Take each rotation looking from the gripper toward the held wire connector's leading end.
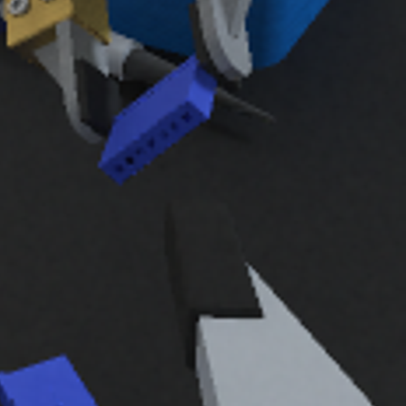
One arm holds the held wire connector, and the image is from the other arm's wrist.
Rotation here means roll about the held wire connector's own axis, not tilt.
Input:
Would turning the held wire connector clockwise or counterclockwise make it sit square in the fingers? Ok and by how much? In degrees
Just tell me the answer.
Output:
Counterclockwise, 13 degrees
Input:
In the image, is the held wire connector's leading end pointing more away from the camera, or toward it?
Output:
Toward
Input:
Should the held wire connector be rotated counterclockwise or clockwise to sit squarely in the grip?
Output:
Counterclockwise
